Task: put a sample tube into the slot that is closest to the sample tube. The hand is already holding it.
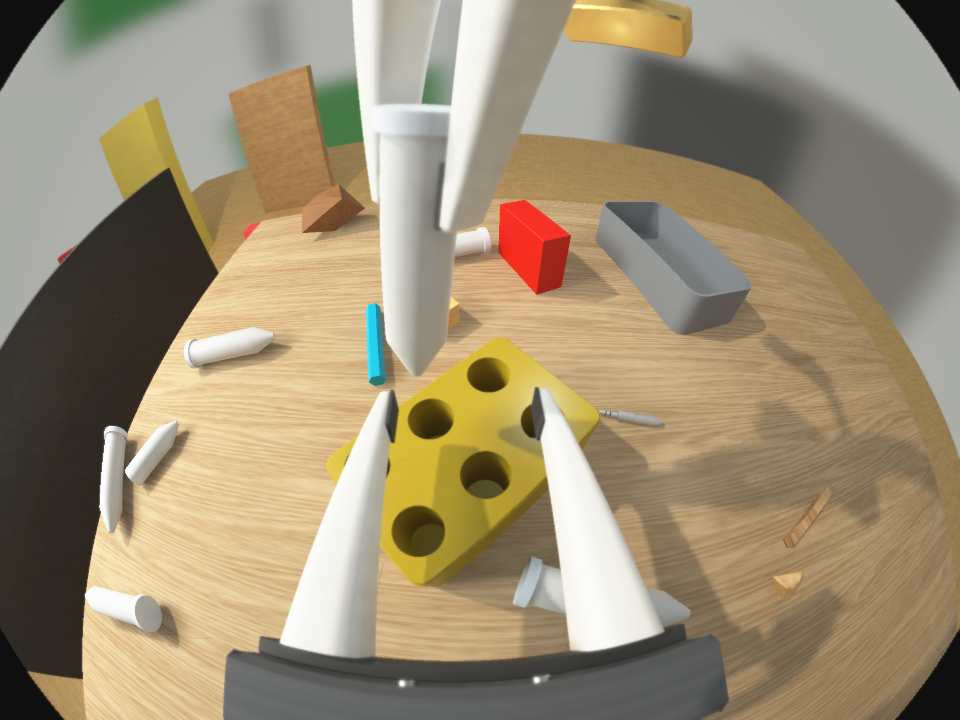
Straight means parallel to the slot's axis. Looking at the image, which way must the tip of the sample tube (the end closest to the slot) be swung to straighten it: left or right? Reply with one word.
right

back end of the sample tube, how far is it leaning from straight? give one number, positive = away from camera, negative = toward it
+3°

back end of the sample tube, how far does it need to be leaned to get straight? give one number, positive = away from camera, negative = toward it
-3°

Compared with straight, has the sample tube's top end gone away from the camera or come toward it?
Away

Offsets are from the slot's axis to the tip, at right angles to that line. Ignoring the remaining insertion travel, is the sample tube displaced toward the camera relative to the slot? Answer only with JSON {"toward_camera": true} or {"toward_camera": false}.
{"toward_camera": false}
